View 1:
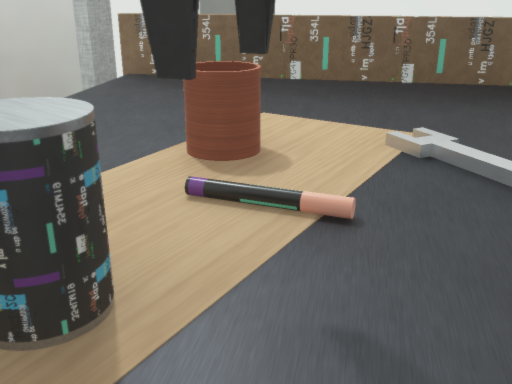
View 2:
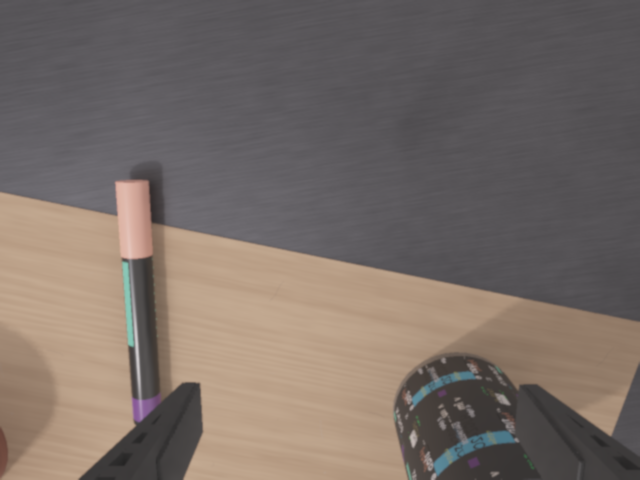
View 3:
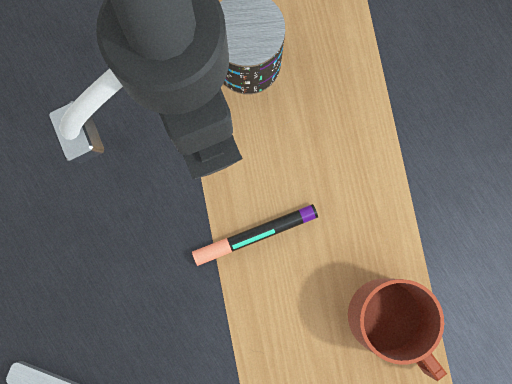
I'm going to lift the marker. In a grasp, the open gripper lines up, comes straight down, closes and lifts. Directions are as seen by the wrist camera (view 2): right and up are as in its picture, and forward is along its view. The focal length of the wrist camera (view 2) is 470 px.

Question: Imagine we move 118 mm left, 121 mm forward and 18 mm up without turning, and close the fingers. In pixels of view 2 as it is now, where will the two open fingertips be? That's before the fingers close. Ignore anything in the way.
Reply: (45, 299) and (214, 299)

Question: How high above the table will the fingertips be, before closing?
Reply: 7 mm

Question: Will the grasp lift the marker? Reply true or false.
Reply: true

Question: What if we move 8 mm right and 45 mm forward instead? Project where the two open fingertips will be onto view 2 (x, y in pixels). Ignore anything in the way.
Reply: (249, 367) and (488, 368)
